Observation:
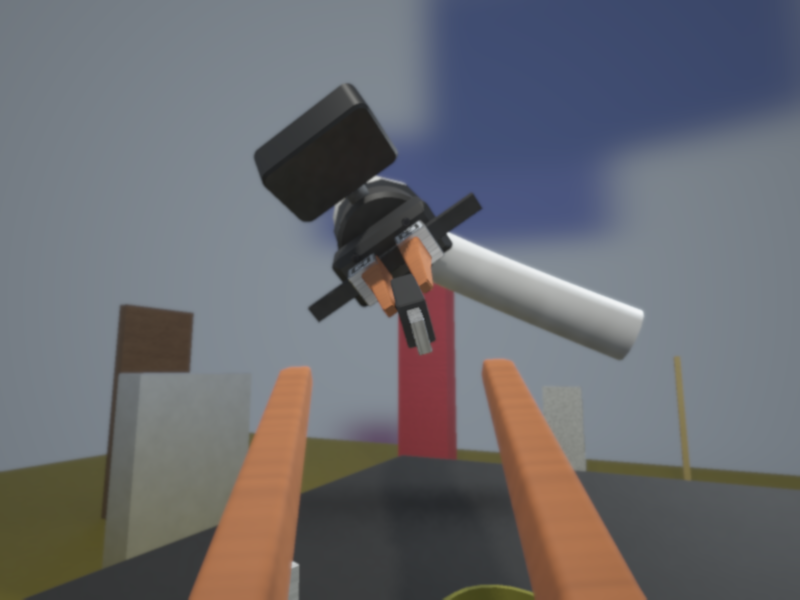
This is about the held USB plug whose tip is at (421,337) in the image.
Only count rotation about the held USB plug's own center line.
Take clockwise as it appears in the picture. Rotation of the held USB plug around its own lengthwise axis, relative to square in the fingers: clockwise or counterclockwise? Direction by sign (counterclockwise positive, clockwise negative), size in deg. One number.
-19

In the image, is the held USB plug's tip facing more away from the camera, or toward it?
toward

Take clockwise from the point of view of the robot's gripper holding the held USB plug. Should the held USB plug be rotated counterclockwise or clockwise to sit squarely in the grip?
clockwise

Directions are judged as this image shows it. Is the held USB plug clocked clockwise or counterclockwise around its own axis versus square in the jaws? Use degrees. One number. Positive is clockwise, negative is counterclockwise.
19
